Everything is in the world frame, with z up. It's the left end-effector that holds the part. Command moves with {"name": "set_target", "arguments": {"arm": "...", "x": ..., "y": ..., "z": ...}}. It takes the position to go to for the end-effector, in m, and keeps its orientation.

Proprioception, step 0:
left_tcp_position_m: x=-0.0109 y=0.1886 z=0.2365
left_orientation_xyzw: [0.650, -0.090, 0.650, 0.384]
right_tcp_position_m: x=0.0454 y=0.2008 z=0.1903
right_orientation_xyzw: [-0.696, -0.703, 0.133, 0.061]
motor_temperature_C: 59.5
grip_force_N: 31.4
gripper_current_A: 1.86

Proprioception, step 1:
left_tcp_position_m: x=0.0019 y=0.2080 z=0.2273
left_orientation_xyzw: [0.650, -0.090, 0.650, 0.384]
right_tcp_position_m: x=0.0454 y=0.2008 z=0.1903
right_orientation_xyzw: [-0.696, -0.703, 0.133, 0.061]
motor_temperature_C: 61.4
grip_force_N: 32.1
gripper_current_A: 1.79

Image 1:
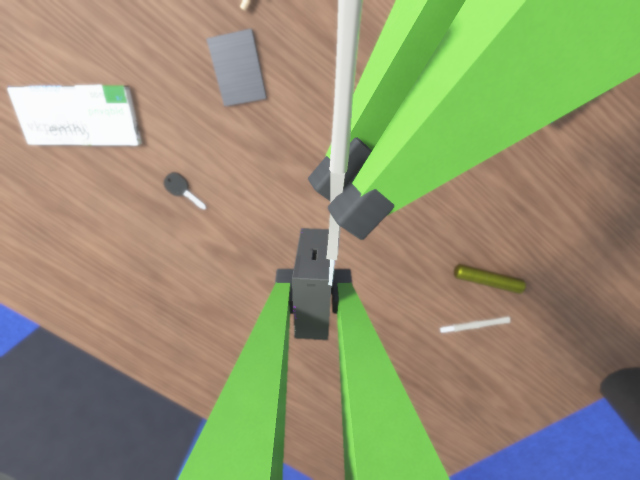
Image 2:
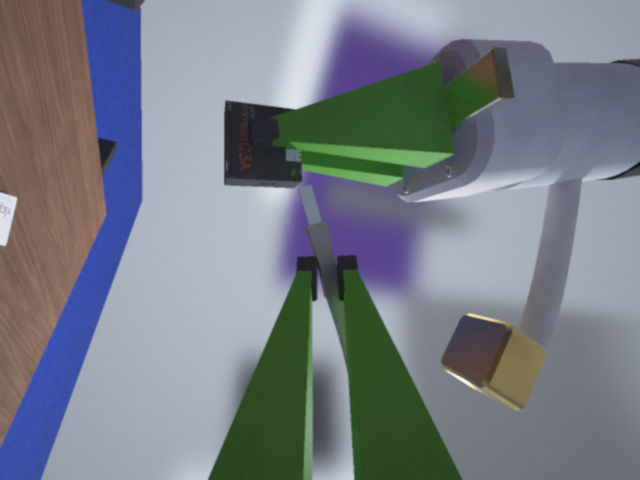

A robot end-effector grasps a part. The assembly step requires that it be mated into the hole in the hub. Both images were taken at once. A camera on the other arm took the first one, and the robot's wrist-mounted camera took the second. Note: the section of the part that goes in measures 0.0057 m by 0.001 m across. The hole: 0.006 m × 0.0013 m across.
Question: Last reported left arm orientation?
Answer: [0.650, -0.090, 0.650, 0.384]
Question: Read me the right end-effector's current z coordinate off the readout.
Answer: 0.1903
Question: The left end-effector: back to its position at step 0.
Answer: {"name": "set_target", "arguments": {"arm": "left", "x": -0.0109, "y": 0.1886, "z": 0.2365}}
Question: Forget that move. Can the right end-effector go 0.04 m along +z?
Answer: {"name": "set_target", "arguments": {"arm": "right", "x": 0.0454, "y": 0.2008, "z": 0.2303}}
